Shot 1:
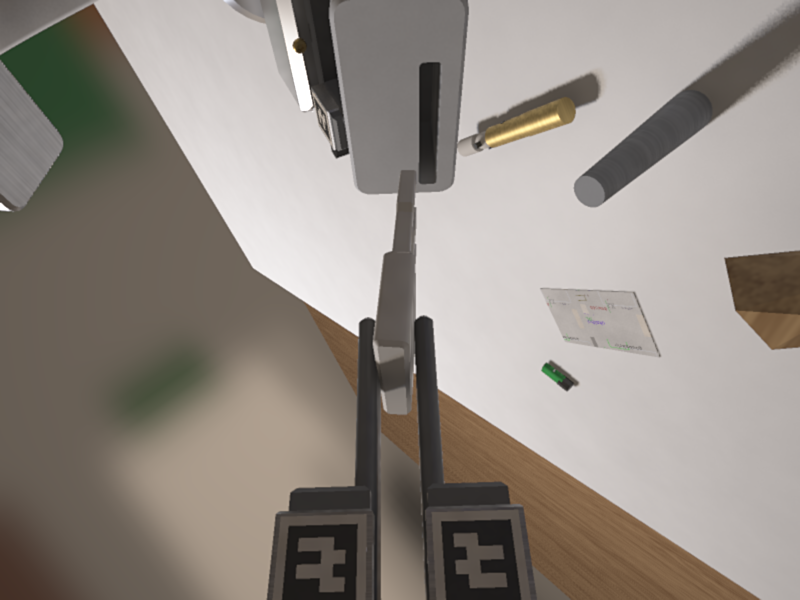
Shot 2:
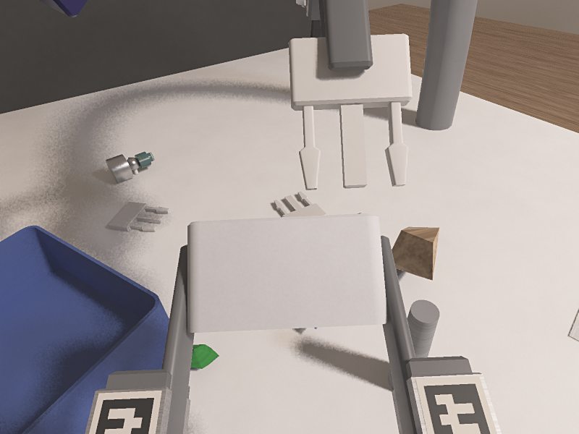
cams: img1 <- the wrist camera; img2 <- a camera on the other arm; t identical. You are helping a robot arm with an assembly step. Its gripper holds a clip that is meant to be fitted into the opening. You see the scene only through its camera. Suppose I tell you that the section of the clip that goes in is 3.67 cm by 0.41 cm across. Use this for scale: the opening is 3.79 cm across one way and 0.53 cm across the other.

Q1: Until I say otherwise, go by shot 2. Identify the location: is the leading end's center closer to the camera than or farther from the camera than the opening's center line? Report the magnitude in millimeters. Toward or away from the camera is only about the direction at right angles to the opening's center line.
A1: closer, 3.8 mm

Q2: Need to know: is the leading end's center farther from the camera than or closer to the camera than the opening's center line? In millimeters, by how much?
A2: closer, 3.8 mm

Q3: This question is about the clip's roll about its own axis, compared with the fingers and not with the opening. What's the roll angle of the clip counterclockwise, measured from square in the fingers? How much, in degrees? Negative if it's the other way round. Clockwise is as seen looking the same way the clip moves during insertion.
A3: 0.0

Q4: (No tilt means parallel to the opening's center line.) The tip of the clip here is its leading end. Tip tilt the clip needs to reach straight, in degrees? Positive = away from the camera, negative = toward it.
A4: -5.6°

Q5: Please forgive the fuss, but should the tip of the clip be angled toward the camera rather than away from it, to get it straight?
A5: Yes

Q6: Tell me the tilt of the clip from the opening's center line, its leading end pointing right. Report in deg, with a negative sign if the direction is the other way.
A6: -0.9
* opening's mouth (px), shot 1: (428, 130)
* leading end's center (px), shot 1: (409, 214)
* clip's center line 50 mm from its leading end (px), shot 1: (394, 380)
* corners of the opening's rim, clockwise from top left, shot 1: (419, 62), (442, 61), (436, 183), (418, 184)
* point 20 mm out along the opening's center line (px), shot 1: (433, 186)
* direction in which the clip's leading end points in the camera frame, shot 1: [0.08, -0.85, 0.53]
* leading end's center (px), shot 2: (355, 187)
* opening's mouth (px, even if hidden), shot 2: (300, 225)
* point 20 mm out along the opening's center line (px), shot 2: (297, 170)
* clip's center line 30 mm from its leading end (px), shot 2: (350, 100)
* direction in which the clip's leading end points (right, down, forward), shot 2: [0.04, 1.00, -0.06]
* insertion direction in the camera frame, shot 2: [0.05, 0.99, -0.16]
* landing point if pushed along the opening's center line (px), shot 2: (357, 220)
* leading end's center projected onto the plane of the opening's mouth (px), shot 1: (408, 185)

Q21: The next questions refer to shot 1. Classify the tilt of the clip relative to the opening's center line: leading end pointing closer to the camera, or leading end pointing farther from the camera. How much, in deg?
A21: closer, 0.1°
